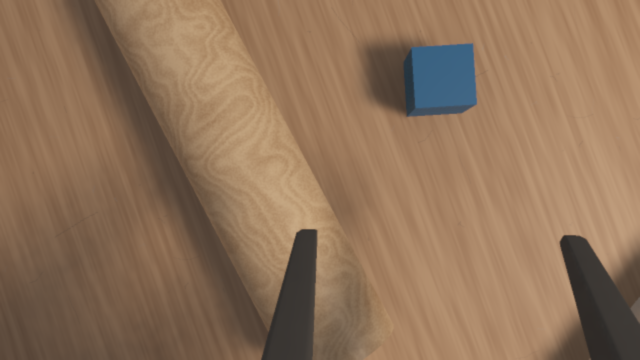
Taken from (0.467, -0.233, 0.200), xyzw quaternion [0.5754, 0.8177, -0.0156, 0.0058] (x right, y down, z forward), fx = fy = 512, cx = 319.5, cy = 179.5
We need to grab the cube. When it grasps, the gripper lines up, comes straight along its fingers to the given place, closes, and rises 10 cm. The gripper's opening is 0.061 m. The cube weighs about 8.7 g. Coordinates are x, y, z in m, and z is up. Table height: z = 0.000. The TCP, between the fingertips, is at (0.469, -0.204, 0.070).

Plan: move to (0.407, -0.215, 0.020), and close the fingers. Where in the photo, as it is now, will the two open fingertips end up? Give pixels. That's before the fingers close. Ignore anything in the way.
(353, 45) and (528, 47)

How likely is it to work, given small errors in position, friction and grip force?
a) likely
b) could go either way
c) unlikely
b
